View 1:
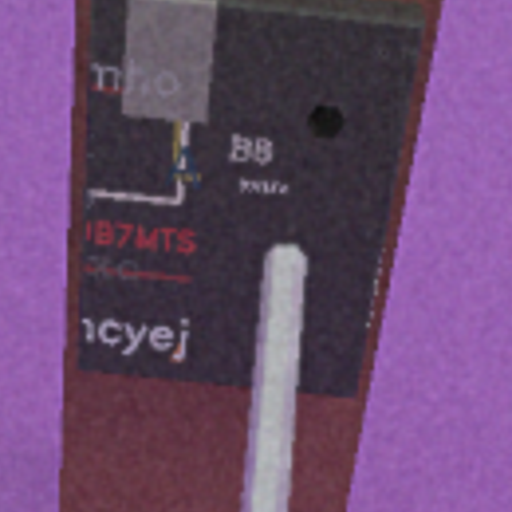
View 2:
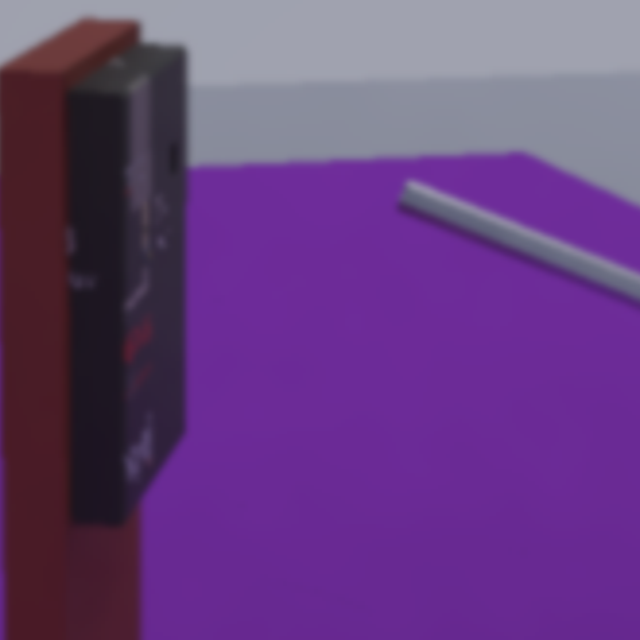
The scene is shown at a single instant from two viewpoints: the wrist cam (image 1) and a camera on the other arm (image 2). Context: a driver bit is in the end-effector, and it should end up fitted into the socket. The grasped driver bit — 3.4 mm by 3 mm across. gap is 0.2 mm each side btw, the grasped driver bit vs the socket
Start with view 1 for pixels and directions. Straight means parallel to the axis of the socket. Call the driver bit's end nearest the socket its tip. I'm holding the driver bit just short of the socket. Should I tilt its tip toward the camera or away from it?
Away from the camera.
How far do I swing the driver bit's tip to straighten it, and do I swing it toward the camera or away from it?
19.2°, away from the camera
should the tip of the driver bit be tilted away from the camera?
yes
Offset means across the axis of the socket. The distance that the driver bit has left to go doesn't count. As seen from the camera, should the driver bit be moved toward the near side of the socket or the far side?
near
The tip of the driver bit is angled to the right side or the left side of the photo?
It is angled to the right side.
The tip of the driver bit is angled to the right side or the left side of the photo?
It is angled to the right side.
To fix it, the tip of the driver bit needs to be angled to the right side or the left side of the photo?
It needs to be angled to the left side.
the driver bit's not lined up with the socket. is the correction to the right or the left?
to the right
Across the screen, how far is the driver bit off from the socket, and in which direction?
3.9 mm to the left
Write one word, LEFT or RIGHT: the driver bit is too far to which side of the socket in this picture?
LEFT
